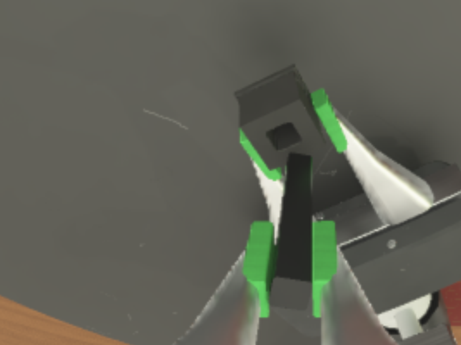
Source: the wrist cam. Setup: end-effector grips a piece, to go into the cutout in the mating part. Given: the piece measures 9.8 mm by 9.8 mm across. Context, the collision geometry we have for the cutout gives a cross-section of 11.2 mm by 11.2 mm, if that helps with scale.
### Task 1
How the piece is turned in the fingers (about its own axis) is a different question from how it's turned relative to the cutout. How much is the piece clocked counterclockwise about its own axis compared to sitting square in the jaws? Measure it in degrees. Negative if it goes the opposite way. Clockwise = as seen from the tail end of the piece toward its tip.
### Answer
-12.4
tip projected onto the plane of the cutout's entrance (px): (297, 158)
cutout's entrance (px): (284, 137)
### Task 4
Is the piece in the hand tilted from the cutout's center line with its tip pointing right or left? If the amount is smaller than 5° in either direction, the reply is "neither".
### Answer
right
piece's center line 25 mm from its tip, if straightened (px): (307, 208)
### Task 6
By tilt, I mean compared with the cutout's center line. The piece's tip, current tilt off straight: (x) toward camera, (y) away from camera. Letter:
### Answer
y
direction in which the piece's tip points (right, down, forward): [0.02, -0.24, 0.97]
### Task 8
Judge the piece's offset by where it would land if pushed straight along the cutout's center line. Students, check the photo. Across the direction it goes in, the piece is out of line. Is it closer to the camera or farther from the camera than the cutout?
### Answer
Farther
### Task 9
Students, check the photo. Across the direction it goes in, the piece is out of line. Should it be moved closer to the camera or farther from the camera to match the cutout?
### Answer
Closer
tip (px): (298, 164)
